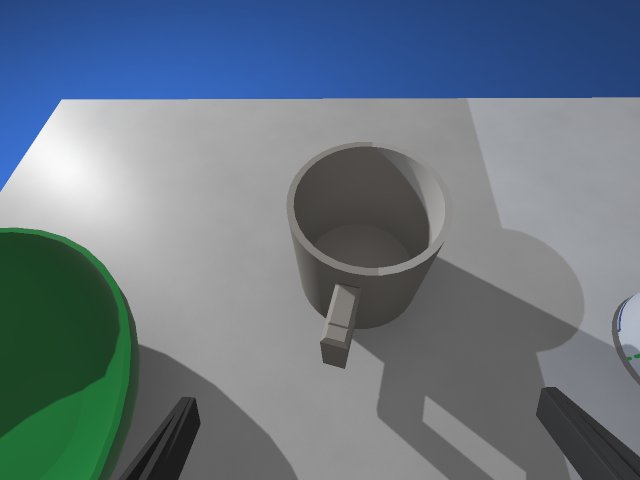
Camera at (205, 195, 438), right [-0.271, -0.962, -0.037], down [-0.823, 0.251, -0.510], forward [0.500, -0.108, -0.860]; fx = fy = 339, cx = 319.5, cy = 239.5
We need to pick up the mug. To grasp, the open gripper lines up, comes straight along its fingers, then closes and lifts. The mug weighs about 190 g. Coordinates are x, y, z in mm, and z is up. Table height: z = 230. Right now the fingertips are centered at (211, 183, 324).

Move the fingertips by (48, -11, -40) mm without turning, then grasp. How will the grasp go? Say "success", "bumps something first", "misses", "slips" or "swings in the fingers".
success
